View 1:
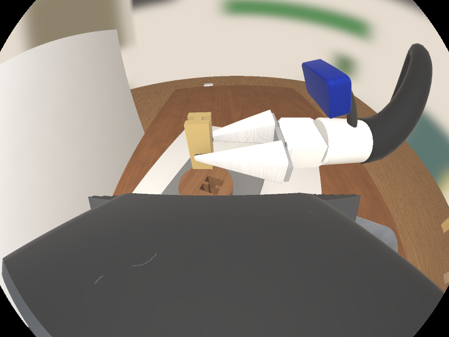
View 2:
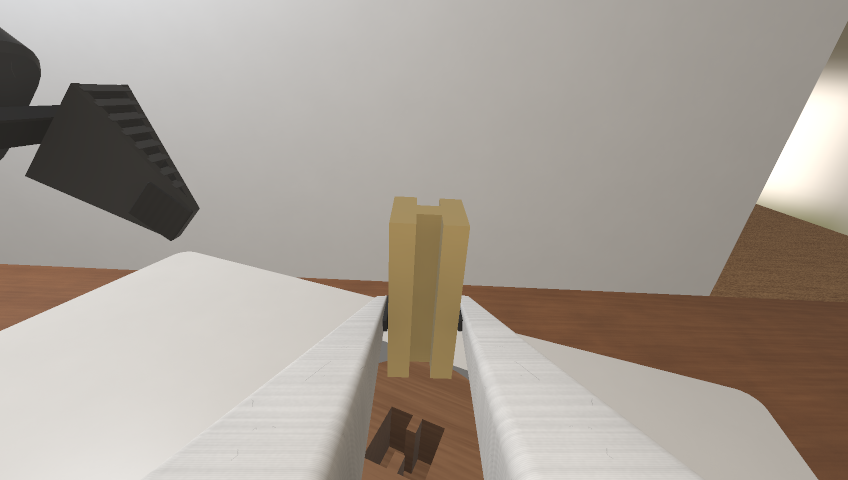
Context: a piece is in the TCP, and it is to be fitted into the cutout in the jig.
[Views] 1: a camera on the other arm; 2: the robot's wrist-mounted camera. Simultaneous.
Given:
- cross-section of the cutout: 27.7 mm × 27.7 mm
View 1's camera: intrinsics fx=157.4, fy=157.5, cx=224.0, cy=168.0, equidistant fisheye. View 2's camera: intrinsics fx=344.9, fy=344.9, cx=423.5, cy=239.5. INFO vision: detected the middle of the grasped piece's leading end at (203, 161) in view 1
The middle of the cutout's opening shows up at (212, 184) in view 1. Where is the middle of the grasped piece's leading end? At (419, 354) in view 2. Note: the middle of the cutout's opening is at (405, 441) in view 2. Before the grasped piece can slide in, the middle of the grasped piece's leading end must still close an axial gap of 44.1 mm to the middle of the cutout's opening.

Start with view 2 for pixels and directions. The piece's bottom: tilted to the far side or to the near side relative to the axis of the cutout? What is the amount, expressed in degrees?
far side, 1.6 degrees

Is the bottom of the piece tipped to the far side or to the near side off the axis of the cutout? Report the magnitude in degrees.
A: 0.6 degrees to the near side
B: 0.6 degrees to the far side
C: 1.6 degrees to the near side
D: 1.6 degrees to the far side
D

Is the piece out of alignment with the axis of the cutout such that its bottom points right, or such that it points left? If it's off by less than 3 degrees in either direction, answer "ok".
ok

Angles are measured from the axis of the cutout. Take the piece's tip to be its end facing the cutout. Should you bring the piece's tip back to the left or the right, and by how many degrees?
The left, 1.5°

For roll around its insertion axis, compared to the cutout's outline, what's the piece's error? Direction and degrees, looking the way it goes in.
Counterclockwise 22.4°

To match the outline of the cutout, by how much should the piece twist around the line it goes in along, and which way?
Clockwise, 22.4°.

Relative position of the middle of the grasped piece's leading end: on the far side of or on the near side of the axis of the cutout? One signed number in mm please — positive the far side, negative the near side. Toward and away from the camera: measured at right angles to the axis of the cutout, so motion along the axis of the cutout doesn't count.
+7.2
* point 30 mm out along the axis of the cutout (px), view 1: (210, 171)
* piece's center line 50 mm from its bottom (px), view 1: (199, 128)
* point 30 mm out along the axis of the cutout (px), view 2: (410, 392)
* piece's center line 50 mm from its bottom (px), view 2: (426, 245)
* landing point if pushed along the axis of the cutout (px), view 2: (412, 427)
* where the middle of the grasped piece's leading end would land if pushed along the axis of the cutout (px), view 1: (207, 183)

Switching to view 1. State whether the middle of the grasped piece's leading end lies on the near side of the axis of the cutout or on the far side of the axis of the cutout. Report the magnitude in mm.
far side, 4.0 mm
